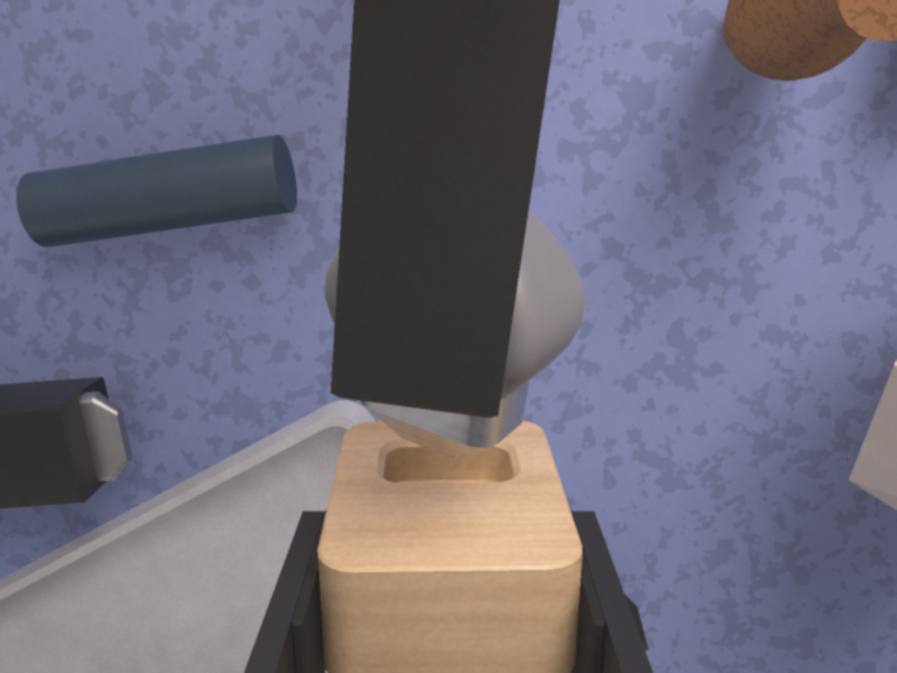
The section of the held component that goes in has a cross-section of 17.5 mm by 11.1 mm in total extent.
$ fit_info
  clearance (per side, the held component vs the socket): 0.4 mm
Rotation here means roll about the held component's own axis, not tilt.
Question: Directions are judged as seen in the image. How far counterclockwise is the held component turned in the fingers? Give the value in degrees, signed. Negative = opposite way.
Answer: -25
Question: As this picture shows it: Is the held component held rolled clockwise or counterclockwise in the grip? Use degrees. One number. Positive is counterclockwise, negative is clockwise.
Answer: -25
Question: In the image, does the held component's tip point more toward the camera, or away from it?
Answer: Away
